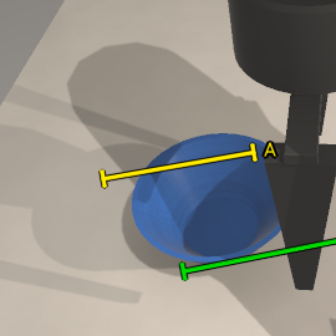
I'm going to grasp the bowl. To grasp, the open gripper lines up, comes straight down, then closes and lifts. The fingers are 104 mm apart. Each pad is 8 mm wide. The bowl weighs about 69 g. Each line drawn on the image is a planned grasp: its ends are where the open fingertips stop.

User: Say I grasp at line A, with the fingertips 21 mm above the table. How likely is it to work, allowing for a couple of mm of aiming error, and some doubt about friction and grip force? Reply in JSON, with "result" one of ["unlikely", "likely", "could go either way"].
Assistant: {"result": "unlikely"}
